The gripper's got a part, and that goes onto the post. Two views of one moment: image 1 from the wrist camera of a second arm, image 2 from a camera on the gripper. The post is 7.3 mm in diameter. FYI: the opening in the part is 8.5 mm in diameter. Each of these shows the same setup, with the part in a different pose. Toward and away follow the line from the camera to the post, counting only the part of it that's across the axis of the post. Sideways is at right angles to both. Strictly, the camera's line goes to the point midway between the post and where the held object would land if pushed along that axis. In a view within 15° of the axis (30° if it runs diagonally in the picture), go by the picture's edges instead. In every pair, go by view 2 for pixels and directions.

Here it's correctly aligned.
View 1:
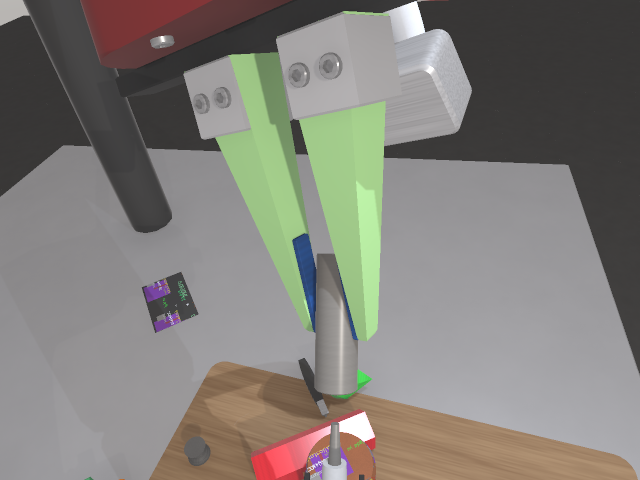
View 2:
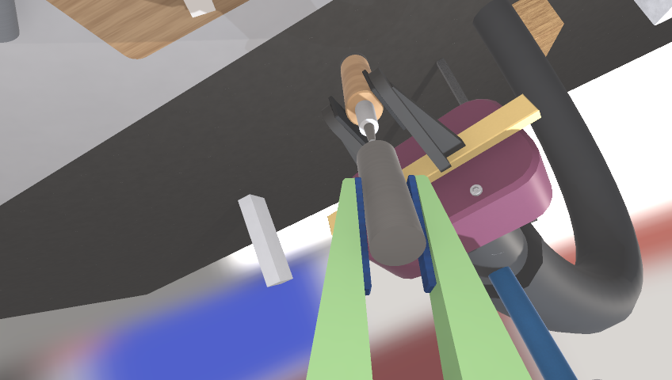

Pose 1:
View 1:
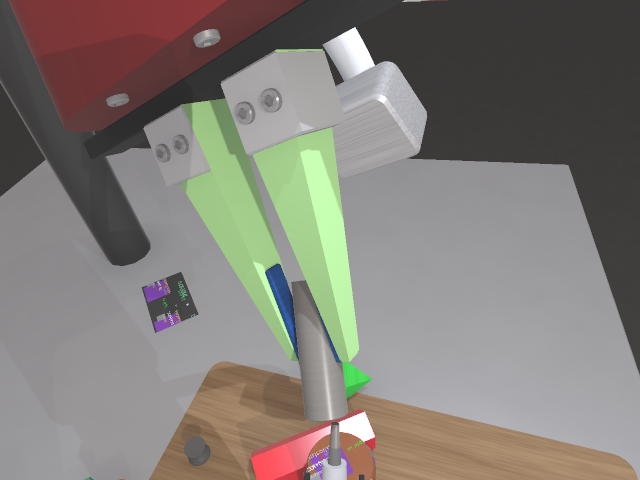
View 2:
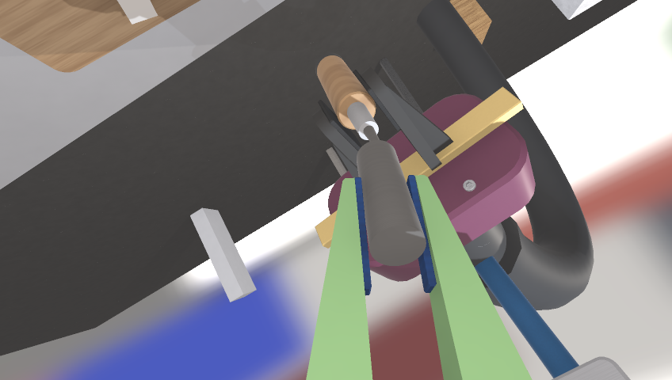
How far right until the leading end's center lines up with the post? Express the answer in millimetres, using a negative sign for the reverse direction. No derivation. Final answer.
2.2
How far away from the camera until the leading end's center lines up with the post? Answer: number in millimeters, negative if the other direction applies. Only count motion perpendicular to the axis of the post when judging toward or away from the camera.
-1.4
